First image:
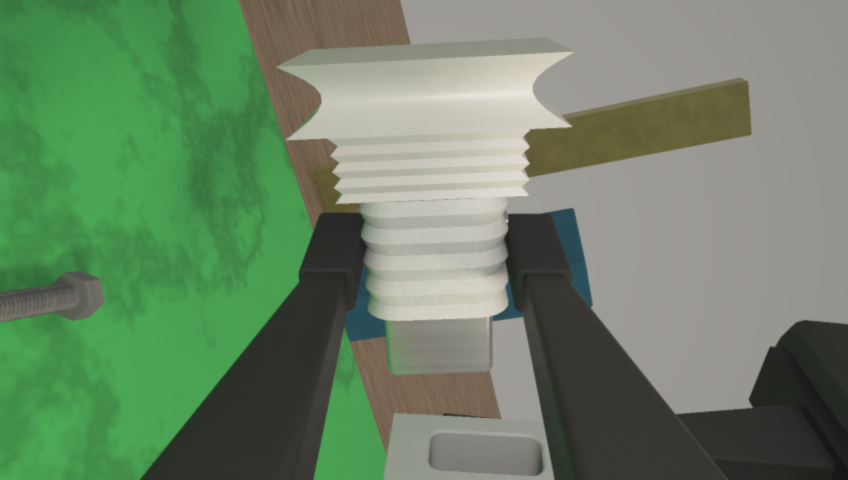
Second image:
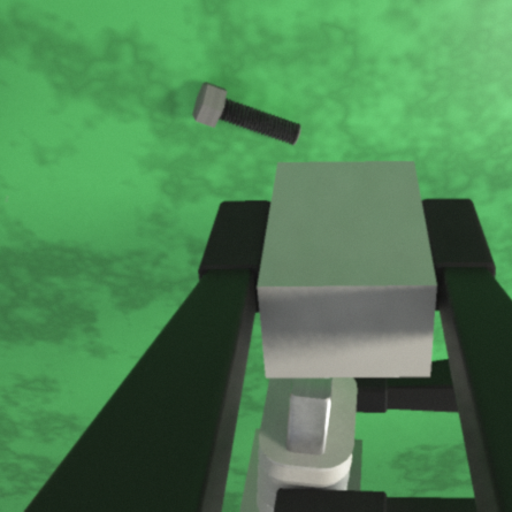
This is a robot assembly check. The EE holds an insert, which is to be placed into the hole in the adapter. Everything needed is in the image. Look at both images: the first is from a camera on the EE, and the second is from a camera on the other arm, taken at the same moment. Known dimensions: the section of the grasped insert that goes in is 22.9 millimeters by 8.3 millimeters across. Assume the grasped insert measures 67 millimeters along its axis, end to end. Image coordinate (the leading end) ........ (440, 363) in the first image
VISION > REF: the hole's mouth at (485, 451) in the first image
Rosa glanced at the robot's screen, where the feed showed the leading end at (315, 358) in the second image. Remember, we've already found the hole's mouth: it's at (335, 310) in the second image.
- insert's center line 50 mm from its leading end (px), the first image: (430, 142)
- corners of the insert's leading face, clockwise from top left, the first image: (393, 355), (488, 352), (491, 371), (391, 375)
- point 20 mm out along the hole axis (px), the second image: (337, 390)
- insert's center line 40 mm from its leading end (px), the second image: (303, 474)
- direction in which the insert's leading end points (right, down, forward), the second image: [0.09, -0.80, -0.59]
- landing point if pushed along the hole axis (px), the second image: (311, 275)
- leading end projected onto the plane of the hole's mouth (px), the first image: (439, 434)
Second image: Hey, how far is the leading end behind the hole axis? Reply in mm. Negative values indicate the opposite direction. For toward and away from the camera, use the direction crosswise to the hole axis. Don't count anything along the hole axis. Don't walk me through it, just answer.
11.1
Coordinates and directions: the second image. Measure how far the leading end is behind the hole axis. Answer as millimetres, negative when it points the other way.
11.1
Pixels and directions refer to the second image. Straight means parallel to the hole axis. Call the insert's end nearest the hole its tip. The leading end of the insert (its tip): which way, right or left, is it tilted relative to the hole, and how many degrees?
Right, 6°
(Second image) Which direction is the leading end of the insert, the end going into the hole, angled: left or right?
right
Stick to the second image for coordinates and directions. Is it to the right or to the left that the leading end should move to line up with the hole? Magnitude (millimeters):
right, 4.2 mm
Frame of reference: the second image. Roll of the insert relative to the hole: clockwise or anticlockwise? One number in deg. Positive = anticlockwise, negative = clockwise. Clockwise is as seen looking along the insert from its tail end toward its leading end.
3
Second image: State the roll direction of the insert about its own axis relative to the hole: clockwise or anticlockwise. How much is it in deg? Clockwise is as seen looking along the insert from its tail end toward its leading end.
anticlockwise, 3°
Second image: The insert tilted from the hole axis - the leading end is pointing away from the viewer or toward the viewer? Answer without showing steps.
toward
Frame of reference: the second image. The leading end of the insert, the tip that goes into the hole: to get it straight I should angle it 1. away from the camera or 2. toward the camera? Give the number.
1
